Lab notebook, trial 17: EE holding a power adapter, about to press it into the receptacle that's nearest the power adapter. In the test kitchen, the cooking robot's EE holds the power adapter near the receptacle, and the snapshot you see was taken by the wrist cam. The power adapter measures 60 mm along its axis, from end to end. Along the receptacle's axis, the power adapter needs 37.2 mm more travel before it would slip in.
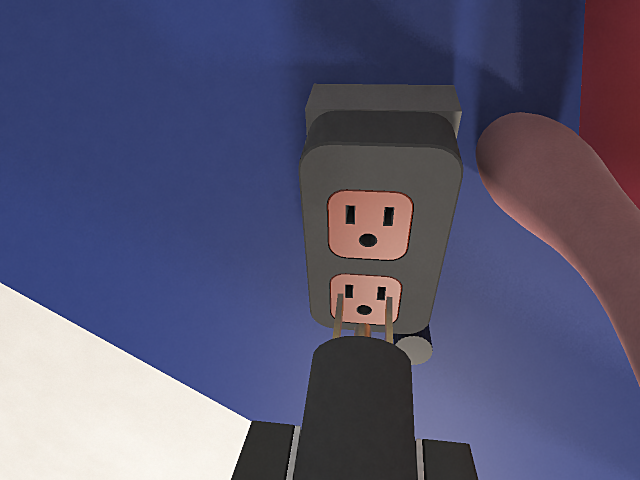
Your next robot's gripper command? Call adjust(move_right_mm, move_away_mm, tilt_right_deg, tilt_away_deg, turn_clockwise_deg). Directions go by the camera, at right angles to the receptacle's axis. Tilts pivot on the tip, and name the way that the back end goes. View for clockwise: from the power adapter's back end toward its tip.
adjust(0.0, 0.1, 0, 0, 0)
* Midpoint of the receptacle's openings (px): (368, 227)
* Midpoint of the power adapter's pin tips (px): (363, 313)
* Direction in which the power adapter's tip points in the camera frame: [0.12, -0.66, 0.74]
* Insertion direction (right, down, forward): [0.12, -0.66, 0.74]
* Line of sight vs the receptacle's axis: 40°
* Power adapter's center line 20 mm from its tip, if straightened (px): (360, 380)
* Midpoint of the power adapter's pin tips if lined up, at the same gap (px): (363, 314)
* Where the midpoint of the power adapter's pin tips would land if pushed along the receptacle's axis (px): (368, 227)
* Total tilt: 0°
